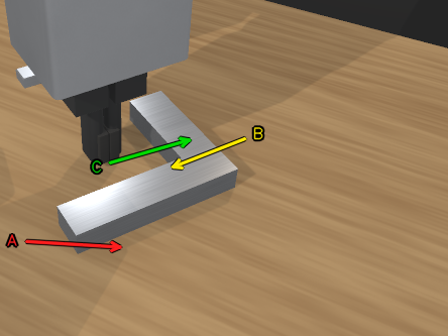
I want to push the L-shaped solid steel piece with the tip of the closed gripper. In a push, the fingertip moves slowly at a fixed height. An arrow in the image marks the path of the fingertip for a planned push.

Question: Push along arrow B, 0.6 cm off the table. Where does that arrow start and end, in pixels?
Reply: From (244, 138) to (173, 166)

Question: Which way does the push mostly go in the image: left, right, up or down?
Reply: left

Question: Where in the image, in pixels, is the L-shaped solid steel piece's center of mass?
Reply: (158, 170)

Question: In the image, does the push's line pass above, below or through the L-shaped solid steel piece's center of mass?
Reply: Through it

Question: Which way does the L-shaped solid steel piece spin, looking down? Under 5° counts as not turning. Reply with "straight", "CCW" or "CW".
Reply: straight
